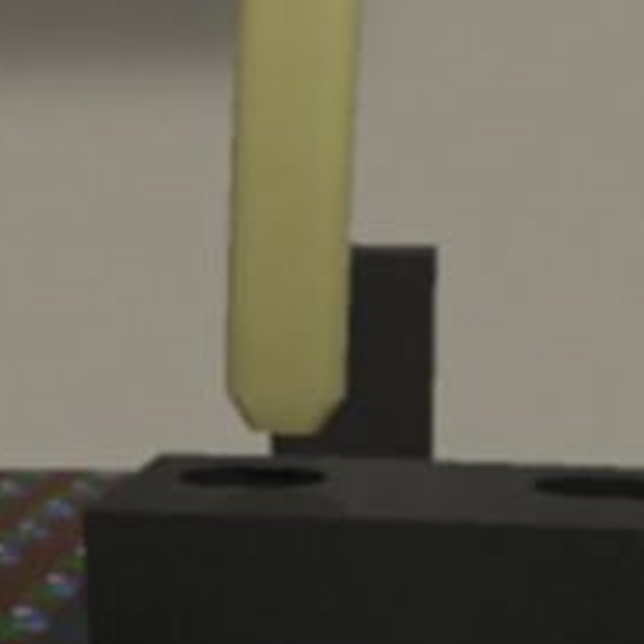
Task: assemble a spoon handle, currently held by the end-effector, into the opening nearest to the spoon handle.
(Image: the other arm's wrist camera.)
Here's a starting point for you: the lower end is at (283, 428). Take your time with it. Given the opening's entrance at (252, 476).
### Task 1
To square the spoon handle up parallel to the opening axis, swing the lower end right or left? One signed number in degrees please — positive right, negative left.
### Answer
1
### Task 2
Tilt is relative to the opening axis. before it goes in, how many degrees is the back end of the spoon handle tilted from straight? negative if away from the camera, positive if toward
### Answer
+4°
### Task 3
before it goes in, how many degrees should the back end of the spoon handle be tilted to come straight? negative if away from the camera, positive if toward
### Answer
-4°
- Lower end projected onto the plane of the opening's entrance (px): (284, 477)
